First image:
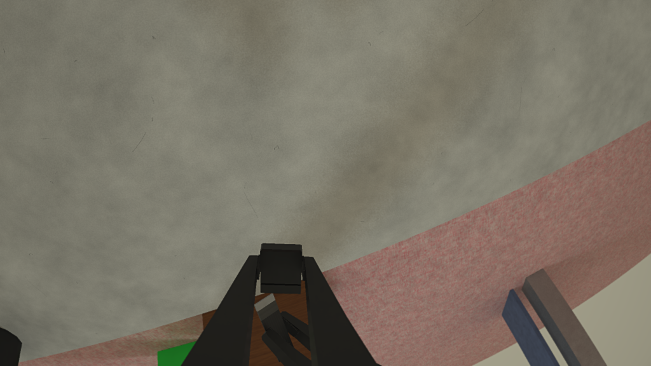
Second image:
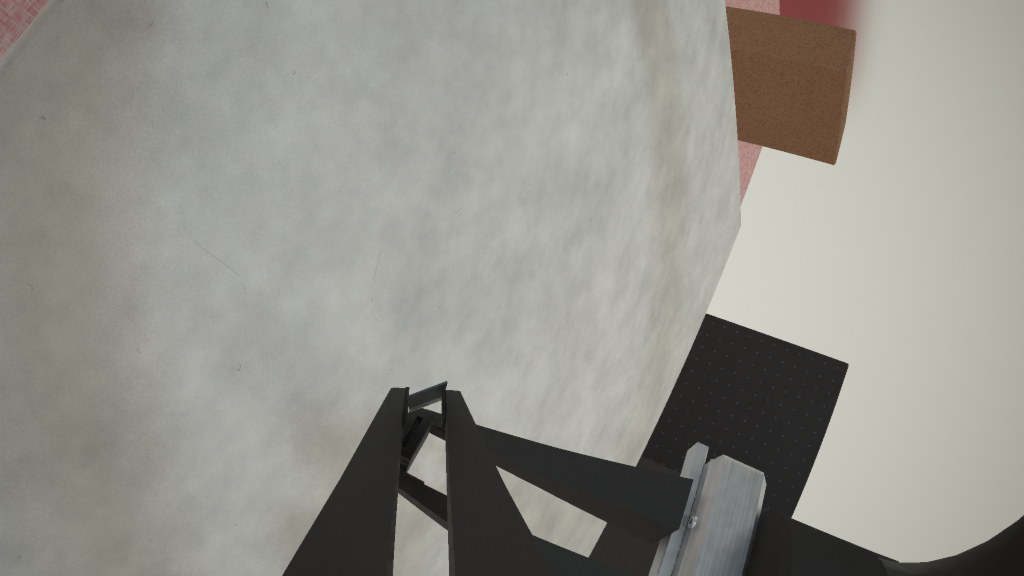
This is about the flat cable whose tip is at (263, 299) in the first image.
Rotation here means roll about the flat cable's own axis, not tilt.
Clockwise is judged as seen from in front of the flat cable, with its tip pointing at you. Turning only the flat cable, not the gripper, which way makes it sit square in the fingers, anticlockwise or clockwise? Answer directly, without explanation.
anticlockwise
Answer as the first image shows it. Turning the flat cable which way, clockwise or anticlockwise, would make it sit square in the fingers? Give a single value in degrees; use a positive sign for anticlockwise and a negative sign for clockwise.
24
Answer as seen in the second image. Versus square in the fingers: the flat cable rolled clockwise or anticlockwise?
anticlockwise
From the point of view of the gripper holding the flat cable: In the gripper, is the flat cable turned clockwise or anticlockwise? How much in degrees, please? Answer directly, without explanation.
anticlockwise, 24 degrees
